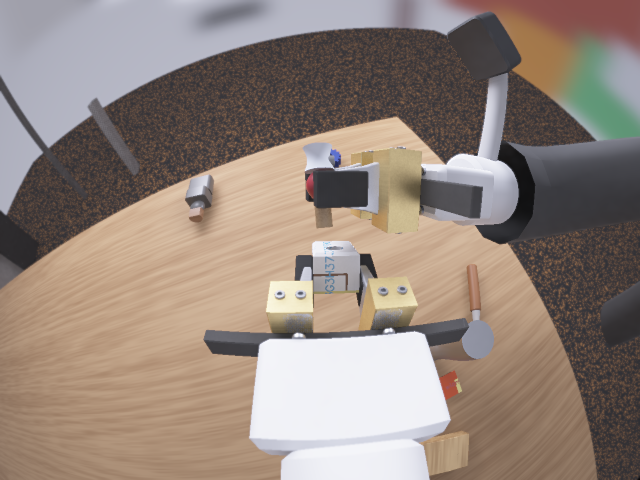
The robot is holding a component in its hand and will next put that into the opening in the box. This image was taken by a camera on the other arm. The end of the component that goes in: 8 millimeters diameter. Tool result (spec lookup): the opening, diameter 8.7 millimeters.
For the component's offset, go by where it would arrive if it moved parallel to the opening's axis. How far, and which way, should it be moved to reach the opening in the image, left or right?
4.8 mm right
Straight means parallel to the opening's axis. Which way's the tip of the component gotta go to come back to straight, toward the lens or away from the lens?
Away
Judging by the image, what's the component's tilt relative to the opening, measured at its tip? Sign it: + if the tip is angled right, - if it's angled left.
4°
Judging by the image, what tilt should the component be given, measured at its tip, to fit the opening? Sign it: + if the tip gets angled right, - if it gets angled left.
-4°
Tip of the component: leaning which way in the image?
Right
